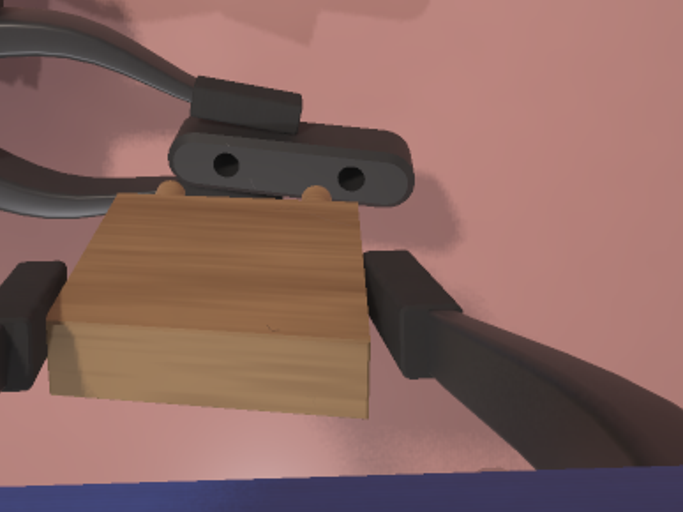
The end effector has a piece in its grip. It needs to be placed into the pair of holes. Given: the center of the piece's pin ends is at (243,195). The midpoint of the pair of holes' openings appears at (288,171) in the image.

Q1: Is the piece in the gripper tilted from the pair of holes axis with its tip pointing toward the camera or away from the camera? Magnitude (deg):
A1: Away, 2°

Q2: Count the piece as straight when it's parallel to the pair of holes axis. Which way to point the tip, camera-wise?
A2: Toward the camera.

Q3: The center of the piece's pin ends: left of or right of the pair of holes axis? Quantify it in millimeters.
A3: Left, 9 mm

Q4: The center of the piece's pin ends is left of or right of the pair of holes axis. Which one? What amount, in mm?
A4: Left, 9 mm

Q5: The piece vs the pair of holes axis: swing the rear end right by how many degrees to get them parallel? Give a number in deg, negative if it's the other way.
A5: -1

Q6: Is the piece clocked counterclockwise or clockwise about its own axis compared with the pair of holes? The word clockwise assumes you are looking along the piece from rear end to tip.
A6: Counterclockwise

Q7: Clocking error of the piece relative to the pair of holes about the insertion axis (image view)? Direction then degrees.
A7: CCW 4 deg

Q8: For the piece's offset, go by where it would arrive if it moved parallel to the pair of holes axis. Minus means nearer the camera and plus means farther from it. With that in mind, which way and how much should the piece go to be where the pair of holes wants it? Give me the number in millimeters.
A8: +6 mm

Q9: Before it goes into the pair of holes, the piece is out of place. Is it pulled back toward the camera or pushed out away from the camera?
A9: Pulled back
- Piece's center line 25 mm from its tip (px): (230,251)
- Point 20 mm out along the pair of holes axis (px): (281,208)
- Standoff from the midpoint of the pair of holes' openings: 30 mm
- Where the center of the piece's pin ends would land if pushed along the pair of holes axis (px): (257,142)
